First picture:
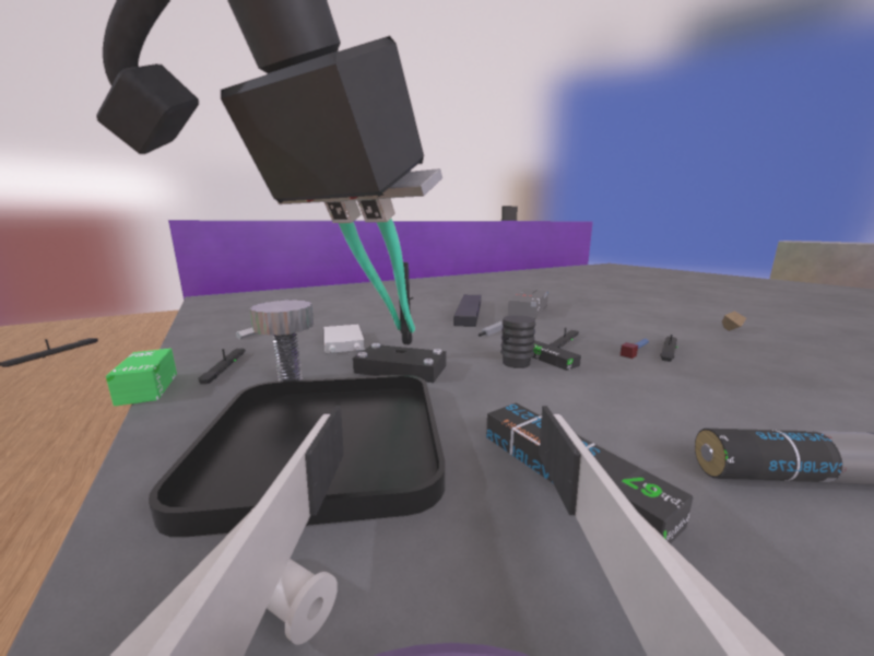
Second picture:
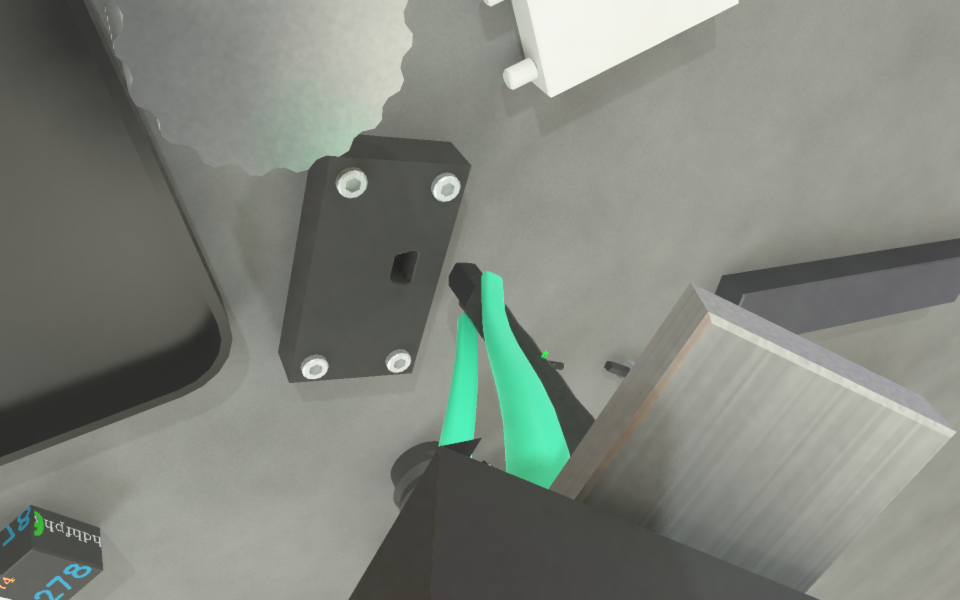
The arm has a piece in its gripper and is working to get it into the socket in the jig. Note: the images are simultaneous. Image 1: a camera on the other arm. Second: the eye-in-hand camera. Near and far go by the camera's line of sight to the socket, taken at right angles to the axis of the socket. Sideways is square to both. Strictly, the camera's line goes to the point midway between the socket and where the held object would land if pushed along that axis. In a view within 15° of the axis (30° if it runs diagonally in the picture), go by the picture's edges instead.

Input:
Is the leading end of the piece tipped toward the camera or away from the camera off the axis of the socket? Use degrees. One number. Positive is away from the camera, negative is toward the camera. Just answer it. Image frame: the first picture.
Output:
0

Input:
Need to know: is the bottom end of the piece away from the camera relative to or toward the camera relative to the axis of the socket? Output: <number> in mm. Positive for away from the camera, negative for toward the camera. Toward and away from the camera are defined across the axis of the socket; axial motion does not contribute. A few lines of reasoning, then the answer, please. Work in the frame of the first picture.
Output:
The first picture: leading end at (406, 344), socket at (399, 351)
The second picture: leading end at (457, 271), socket at (403, 268)
Let g be the gap along the axis, d the offset away from the first picture's camera, and s the offset to the right in the first picture
s ≈ 5.5 mm
In the first picture it looks 5.4 mm out along the axis: 0.94 g + 0.33 d = 5.4
In the second picture it looks 11.0 mm across the axis (right is positive): 0.96 d - 0.28 s = 11.0
Solving: g = 1.2 mm, d = 13.1 mm
So: 13.1

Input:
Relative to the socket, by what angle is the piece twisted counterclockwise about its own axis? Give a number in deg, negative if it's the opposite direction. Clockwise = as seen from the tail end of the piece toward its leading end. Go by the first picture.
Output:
-13

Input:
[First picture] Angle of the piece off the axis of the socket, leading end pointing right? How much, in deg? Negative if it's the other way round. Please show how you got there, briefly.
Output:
Leading end at (406, 344)
10 mm back along its center line: (406, 332)
If it were straight, that would be at (406, 332)
The difference has a component of 0.3 px left
At about 1.25 px/mm, that's 0.3 / 1.25 = 0.2 mm
Its tail end leans asin(0.2 / 10) = 1° that way, so its leading end points right
So: 1
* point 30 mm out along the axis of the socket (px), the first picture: (398, 313)
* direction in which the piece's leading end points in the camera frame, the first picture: [0.02, 0.96, 0.27]
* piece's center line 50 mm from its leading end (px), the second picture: (553, 402)
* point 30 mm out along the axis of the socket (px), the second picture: (451, 345)
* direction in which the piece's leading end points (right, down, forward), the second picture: [-0.42, -0.56, 0.71]
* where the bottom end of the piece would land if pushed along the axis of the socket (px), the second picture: (455, 268)
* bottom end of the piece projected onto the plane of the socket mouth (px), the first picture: (406, 345)

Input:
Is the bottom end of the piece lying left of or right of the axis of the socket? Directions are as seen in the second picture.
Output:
right

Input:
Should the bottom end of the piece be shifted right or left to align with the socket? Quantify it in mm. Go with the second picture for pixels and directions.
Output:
left, 10.6 mm
